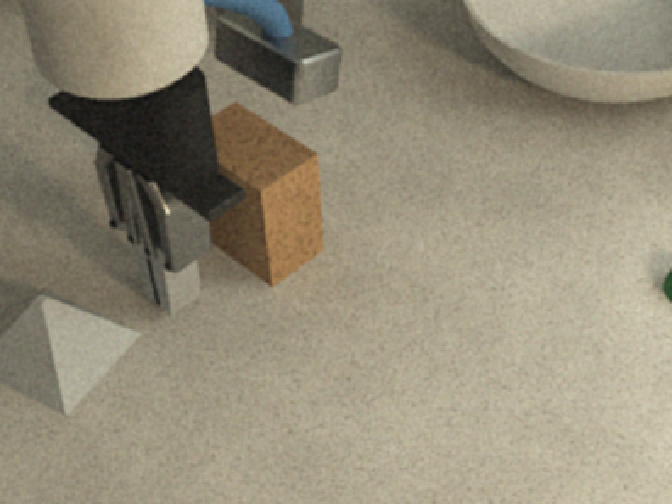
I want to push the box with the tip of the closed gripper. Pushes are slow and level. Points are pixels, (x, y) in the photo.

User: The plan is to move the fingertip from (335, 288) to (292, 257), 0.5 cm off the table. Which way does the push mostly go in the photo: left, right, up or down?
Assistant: left

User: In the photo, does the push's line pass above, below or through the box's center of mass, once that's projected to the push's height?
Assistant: Through it

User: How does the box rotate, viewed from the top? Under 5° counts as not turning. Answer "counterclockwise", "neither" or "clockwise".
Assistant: neither
